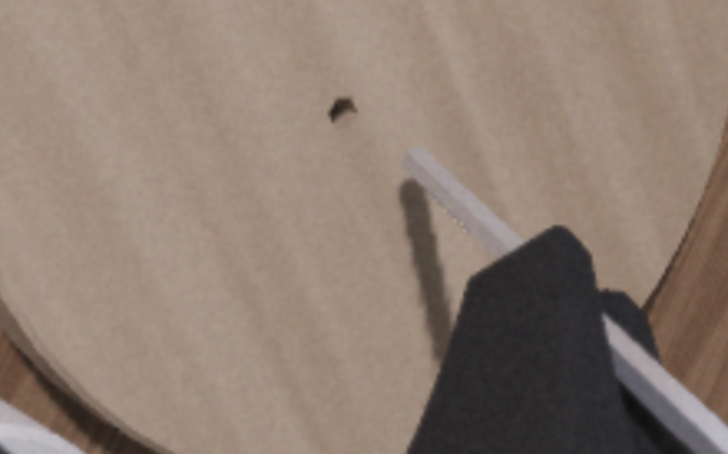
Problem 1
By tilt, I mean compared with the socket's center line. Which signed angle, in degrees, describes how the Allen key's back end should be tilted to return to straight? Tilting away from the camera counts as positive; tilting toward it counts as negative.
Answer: +18°
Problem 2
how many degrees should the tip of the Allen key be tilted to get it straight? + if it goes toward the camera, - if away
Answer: +18°
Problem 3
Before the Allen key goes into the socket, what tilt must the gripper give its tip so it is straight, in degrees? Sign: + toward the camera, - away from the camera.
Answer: +18°
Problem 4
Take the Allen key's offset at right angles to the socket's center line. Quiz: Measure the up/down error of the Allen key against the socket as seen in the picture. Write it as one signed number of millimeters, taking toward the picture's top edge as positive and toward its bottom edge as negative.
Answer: -3 mm
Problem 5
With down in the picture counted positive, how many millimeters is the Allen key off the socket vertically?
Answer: 3 mm
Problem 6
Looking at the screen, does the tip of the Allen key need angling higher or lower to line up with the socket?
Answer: Lower
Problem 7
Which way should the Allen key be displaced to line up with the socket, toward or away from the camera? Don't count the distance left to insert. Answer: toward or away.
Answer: toward
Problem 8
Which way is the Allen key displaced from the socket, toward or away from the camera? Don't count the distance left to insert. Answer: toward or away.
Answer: away
